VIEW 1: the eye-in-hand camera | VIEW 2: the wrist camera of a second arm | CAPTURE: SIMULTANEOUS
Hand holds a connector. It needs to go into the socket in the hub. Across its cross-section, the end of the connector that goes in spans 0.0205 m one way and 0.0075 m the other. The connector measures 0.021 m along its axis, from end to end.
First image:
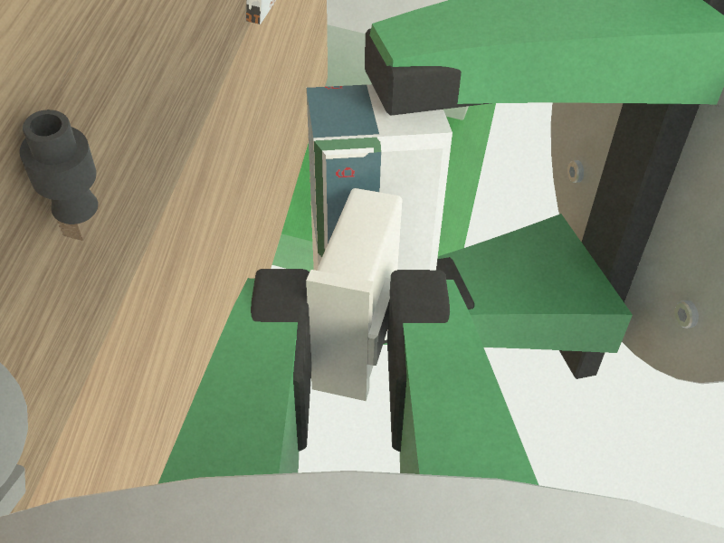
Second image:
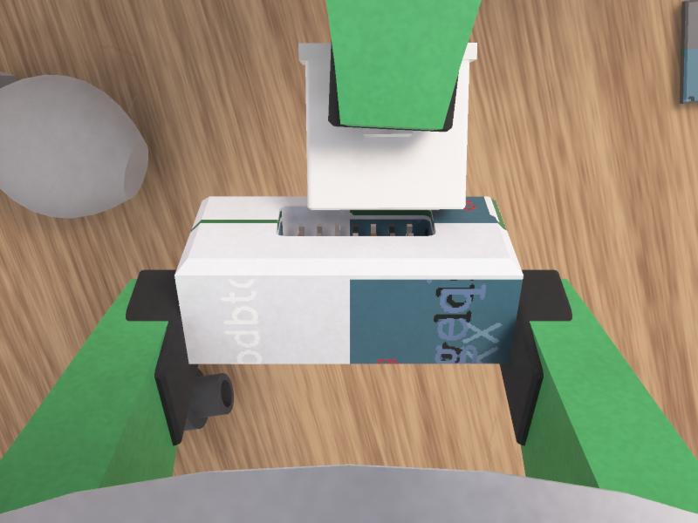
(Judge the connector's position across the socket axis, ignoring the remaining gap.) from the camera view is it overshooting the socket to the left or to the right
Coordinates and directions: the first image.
to the right
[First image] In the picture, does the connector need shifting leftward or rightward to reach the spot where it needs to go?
It needs shifting leftward.
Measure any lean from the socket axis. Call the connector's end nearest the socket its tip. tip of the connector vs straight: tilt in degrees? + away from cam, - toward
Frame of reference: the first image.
+4°
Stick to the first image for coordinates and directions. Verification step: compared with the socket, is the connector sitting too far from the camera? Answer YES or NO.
NO
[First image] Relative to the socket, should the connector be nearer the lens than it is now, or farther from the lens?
Farther
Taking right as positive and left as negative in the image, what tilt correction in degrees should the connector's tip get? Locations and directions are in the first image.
-21°
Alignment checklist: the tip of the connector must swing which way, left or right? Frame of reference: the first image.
left
